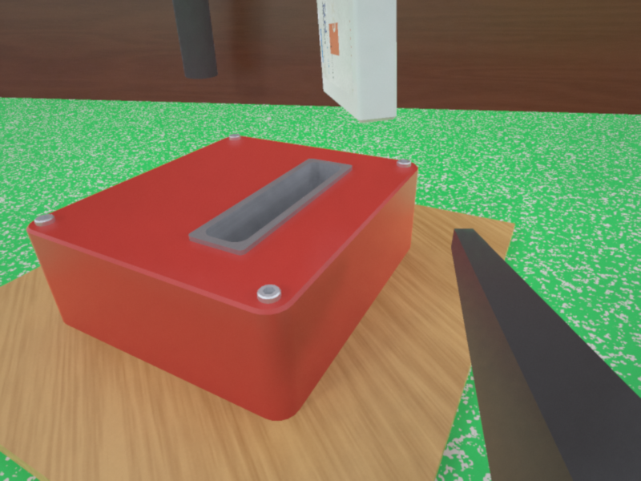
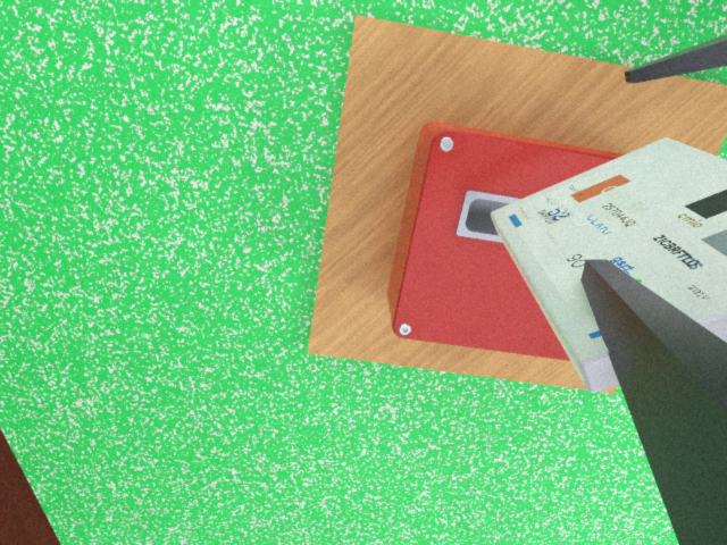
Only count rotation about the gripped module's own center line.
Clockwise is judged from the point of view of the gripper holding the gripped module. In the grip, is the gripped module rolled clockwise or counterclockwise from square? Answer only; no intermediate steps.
Counterclockwise
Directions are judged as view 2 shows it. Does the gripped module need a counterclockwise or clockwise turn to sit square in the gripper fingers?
Clockwise
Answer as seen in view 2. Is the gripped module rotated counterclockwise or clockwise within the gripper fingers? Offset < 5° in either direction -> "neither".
Counterclockwise
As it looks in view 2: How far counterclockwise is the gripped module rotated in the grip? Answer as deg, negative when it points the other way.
+26
